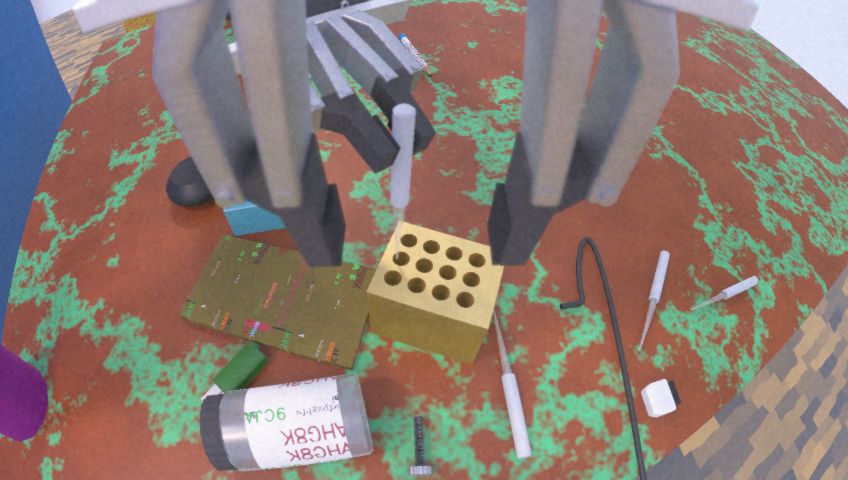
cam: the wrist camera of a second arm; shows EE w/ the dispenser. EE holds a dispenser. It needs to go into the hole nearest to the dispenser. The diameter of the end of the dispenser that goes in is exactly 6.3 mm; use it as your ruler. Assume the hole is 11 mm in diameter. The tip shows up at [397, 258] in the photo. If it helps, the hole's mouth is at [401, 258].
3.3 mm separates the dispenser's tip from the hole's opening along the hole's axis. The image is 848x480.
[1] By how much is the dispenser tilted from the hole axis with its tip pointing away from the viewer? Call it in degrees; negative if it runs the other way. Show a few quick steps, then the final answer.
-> If it were straight, the dispenser would be seen about 35° from end-on
It's seen about 34° from end-on
Its top leans 35 - 34 = 1° toward the viewer, so its tip points away from the viewer
Answer: 1
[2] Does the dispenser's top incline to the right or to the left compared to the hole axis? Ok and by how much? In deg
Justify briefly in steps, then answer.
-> Tip at [397, 258]
50 mm back along its center line: [399, 204]
If it were straight, that would be at [397, 202]
The difference has a component of 1.7 px to the right
At about 1.95 px/mm, that's 1.7 / 1.95 = 0.9 mm
Its top leans asin(0.9 / 50) = 1° that way, so its tip points to the left
Answer: 1 degree right
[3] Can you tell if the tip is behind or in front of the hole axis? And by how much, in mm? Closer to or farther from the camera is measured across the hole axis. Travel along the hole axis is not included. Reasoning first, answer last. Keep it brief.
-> Tip at [397, 258], hole at [401, 258]
Gap along the axis ≈ 3.3 mm
Pushed straight in, it lands at [396, 261]
Its miss has a component of 3.0 px toward the viewer
Scale that way ≈ 1.34 px/mm
Offset = 3.0 / 1.34 = 2.2 mm
Answer: 2.2 mm in front
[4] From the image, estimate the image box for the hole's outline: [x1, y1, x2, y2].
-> [392, 251, 410, 266]
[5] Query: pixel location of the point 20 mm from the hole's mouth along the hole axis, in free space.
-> [401, 238]
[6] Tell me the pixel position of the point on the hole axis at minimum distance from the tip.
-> [401, 255]
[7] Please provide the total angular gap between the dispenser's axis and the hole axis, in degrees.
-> 2
